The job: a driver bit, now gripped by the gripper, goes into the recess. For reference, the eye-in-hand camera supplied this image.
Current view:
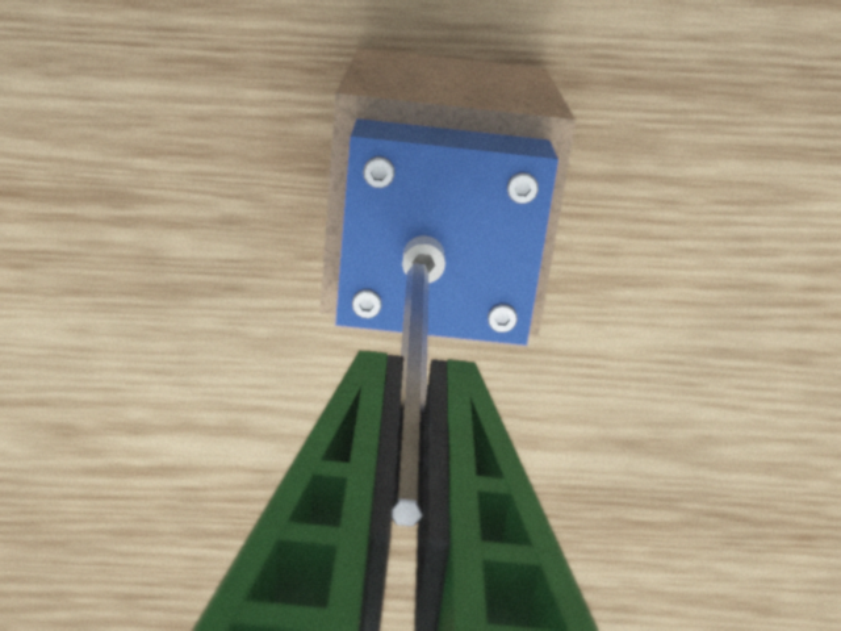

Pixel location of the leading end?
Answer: (418, 272)
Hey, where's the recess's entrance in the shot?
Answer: (423, 264)
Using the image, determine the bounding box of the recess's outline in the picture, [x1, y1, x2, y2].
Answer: [412, 253, 435, 274]
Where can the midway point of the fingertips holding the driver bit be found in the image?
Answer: (411, 402)
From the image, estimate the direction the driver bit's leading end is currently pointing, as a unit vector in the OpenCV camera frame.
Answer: [0.02, -0.40, 0.91]
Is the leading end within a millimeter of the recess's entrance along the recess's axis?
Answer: no
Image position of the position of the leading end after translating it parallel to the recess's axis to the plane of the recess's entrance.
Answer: (418, 265)
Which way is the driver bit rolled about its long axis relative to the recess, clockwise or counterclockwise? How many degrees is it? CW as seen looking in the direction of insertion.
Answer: 0°
